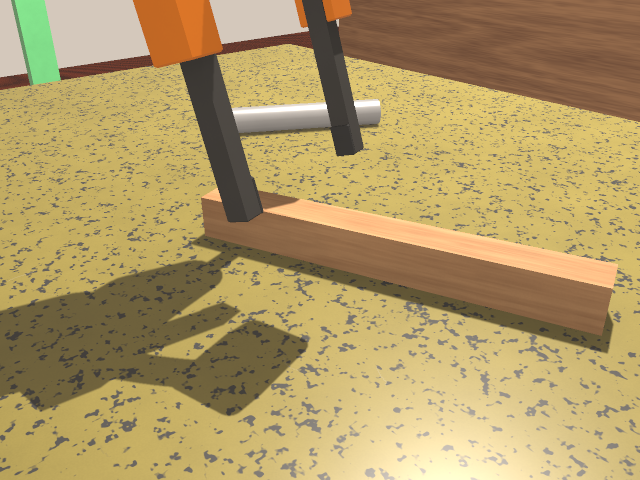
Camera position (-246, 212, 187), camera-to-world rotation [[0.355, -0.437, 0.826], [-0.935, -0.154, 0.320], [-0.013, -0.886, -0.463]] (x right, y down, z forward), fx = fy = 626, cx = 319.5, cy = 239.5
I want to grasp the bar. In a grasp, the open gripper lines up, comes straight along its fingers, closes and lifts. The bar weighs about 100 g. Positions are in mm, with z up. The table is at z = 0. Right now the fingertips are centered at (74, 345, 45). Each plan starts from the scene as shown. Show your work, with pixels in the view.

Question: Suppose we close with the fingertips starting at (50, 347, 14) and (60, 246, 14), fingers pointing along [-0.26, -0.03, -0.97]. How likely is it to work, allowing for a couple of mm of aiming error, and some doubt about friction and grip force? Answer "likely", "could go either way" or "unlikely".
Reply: Open fingertips: (287, 245) and (463, 266)
Their height above the table: 14 mm
Way in: a finger hits the bar at (467, 236).
Answer: unlikely

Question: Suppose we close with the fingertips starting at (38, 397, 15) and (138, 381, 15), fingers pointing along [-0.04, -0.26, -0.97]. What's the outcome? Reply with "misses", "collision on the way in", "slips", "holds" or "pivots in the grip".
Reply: Open fingertips: (203, 239) and (292, 182)
Their height above the table: 15 mm
Way in: clear.
The fingers overlap it by 15 mm from their tips.
Width at the pads: 25 mm
Once gripped, the pads press on it head-on.
Weight: about 100 g
Center of mass: (384, 248)
The pads can hold that.
Answer: holds

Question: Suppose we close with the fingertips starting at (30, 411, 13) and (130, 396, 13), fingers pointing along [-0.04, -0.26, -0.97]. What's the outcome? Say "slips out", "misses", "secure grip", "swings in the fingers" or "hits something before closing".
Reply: Open fingertips: (175, 245) and (269, 186)
Their height above the table: 13 mm
Way in: clear.
The fingers overlap it by 17 mm from their tips.
Width at the pads: 26 mm
Once gripped, the pads press on it head-on.
Weight: about 100 g
Center of mass: (384, 248)
The pads can hold that.
Answer: secure grip
